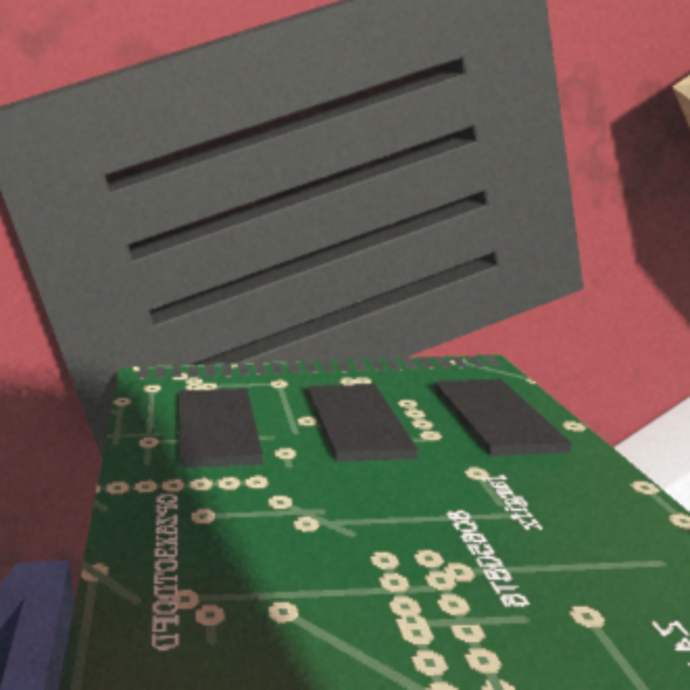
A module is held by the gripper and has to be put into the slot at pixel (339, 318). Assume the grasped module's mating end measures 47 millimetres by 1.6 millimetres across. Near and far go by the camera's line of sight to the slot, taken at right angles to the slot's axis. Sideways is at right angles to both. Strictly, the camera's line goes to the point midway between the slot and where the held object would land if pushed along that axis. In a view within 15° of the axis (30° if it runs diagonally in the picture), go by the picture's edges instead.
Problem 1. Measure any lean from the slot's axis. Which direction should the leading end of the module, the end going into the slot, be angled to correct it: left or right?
left
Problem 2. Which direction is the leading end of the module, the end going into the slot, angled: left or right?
right
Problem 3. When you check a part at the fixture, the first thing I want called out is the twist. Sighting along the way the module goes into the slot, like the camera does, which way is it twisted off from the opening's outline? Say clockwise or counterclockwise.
clockwise
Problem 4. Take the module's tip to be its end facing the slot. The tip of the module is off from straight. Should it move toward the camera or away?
toward
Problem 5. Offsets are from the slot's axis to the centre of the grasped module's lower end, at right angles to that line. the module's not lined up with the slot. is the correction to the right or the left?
to the right
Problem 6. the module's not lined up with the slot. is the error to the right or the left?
to the left
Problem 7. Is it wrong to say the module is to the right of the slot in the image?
Yes
